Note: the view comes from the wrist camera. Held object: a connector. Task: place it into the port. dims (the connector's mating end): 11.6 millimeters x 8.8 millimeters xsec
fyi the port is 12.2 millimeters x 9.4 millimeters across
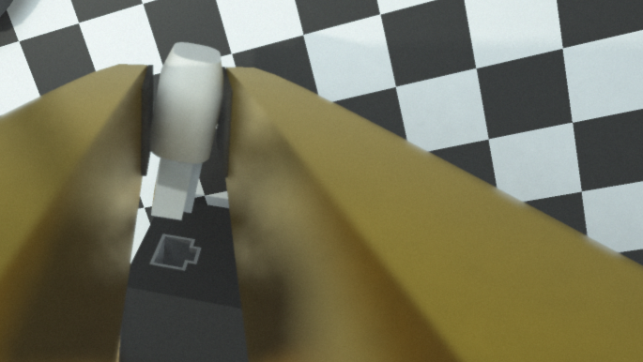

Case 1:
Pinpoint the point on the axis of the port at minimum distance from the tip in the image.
[178, 183]

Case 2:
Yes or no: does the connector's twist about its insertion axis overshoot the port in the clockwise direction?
No

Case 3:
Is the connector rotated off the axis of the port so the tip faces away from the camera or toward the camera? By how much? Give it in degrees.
3.4 degrees away

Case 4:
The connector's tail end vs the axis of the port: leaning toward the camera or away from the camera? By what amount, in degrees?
3.4 degrees toward

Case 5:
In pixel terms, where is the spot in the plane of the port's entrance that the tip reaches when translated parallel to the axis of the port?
[161, 275]

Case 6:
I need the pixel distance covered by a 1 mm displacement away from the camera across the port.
2.3

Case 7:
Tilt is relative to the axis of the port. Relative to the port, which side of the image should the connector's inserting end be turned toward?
Right

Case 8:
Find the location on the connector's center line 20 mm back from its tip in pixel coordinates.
[183, 124]

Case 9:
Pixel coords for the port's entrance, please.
[173, 251]

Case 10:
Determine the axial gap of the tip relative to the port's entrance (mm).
19.2

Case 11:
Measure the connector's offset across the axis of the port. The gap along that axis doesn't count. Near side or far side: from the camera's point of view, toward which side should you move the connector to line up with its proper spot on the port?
Far side

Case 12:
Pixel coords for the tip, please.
[167, 203]
